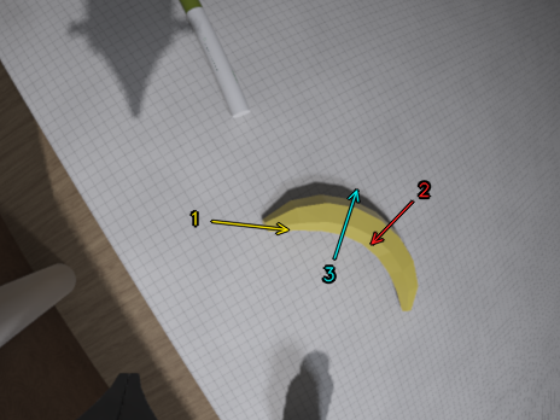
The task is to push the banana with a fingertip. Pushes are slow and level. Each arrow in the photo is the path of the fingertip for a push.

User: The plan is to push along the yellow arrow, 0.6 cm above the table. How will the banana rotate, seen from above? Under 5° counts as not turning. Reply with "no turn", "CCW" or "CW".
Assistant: no turn

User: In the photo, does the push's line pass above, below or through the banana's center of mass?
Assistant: Through it

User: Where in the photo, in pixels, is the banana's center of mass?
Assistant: [363, 238]

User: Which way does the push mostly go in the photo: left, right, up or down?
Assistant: right

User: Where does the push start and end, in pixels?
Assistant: From [212, 221] to [287, 229]
